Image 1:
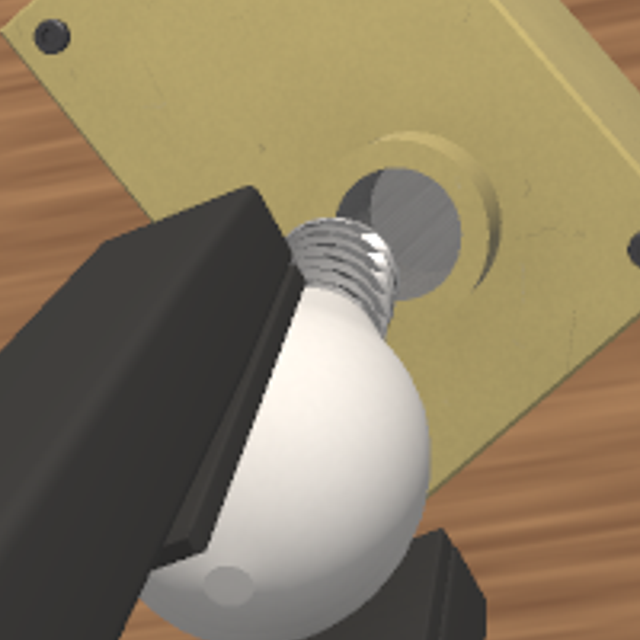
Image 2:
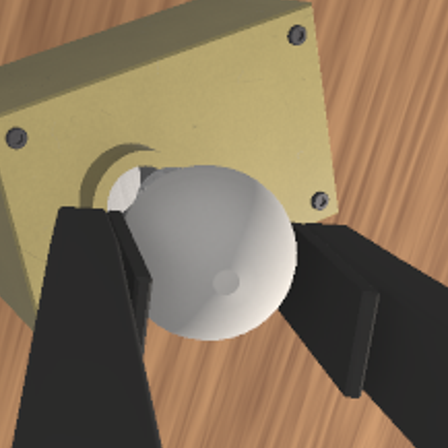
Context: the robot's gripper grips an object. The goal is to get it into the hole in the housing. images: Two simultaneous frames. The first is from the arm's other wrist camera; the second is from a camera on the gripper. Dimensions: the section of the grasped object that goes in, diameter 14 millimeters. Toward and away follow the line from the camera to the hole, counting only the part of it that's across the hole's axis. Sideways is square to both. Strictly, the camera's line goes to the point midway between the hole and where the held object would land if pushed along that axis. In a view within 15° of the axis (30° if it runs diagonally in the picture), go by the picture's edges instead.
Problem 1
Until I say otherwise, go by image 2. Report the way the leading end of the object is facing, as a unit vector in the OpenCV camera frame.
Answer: [-0.02, -0.25, 0.97]
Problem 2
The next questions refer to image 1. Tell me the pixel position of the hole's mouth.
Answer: x=397, y=233
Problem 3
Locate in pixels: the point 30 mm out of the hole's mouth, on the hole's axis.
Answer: x=305, y=300
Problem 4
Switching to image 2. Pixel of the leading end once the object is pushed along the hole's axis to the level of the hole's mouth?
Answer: x=141, y=184
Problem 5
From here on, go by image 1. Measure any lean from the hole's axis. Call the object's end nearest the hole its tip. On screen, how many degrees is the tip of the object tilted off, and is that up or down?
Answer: 19°, up
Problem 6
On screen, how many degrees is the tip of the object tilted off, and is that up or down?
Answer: 19°, up
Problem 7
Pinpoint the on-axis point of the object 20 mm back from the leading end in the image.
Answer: x=296, y=389
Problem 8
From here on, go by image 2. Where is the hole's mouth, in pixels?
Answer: x=140, y=202
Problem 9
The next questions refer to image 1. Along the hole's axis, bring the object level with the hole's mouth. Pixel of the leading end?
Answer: x=369, y=247
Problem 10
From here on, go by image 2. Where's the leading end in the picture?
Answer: x=170, y=200
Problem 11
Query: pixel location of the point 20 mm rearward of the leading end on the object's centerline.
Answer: x=192, y=232
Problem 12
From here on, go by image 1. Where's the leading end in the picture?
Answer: x=336, y=271
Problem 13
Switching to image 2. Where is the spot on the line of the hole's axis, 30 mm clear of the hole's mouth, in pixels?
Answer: x=224, y=249
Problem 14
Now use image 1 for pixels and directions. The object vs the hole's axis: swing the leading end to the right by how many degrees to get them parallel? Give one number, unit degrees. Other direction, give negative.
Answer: 7
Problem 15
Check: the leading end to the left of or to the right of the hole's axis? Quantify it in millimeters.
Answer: left, 3.2 mm
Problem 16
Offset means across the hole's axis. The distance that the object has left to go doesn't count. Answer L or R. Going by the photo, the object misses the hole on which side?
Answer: L
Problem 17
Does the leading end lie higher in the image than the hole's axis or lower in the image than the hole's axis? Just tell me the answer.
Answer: lower
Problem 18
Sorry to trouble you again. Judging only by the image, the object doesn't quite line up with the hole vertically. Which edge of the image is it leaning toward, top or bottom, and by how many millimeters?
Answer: Bottom, 1.6 mm
